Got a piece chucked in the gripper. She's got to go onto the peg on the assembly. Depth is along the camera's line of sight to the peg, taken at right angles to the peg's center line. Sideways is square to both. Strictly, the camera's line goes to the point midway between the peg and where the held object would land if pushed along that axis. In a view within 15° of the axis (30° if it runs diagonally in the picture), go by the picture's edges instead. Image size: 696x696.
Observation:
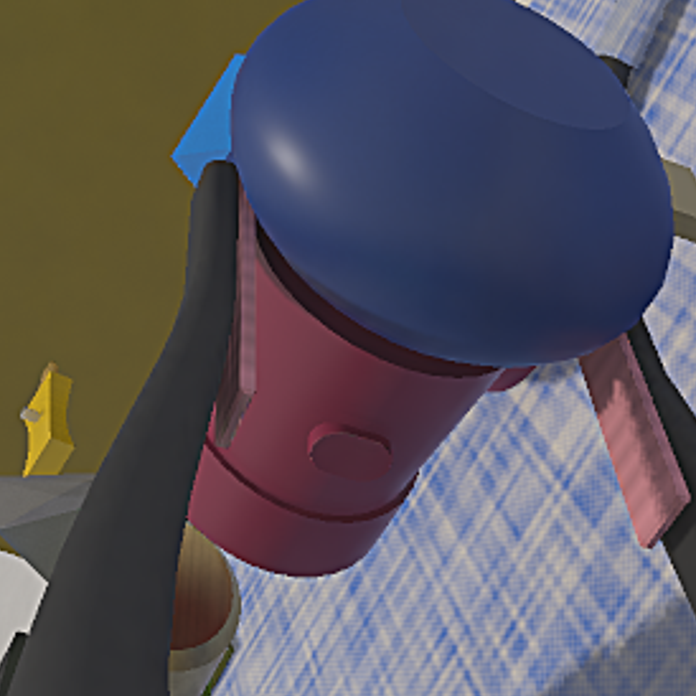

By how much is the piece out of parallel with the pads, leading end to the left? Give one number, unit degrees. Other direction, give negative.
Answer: 3

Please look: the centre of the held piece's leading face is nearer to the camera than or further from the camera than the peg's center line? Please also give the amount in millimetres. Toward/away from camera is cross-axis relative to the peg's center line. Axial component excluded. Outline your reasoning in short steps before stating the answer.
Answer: Leading end at (270, 462), peg at (165, 579)
Gap along the axis ≈ 20.0 mm
Pushed straight on, it lands at (222, 554)
Its miss has a component of 51.3 px further from the camera
Scale that way ≈ 6.05 px/mm
Offset = 51.3 / 6.05 = 8.5 mm
Final answer: Further, 8.5 mm

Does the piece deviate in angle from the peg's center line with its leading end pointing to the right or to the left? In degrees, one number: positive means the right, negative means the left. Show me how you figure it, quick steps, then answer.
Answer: Leading end at (270, 462)
50 mm back along its center line: (435, 182)
If it were straight, that would be at (419, 177)
The difference has a component of 17.1 px to the right
At about 8.83 px/mm, that's 17.1 / 8.83 = 1.9 mm
Its rear end leans asin(1.9 / 50) = 2° that way, so its leading end points to the left
Final answer: -2

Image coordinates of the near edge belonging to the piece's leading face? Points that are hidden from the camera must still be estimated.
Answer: (225, 554)

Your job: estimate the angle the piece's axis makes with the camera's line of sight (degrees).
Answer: 46°

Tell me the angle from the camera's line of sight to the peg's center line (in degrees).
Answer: 38°

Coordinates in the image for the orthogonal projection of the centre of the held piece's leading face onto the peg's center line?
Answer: (212, 485)
